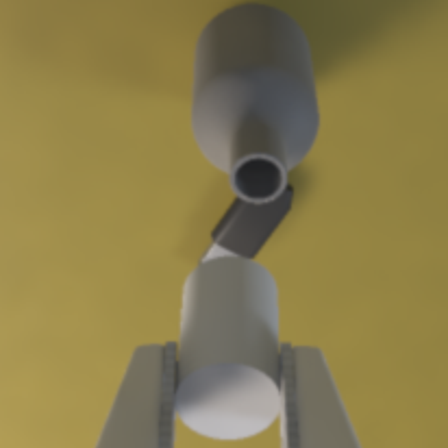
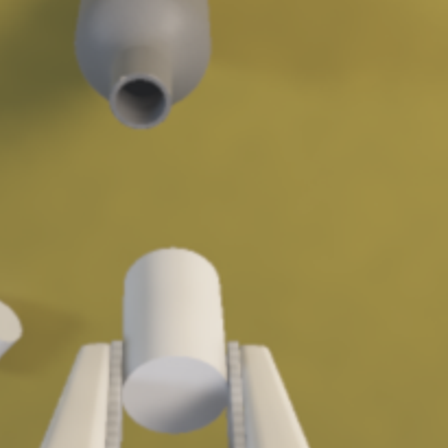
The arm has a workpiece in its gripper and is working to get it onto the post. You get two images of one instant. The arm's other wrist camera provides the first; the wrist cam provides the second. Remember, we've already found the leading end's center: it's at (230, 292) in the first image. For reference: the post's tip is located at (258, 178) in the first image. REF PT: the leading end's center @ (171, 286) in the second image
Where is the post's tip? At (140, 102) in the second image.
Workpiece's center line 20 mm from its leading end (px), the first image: (228, 362)
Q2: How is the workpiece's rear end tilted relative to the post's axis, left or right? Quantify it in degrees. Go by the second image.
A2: 1 degree right
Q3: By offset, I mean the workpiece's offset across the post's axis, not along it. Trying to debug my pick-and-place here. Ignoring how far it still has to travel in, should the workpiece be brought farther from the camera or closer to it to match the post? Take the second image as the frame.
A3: Closer
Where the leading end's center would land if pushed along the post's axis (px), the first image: (229, 145)
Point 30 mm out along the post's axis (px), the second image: (137, 172)
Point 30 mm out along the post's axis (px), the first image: (261, 251)
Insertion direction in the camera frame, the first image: [-0.04, -0.64, 0.76]
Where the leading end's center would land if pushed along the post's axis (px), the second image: (171, 138)
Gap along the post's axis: 5.62 cm
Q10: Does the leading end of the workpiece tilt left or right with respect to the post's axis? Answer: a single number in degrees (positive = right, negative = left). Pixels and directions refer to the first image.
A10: 1
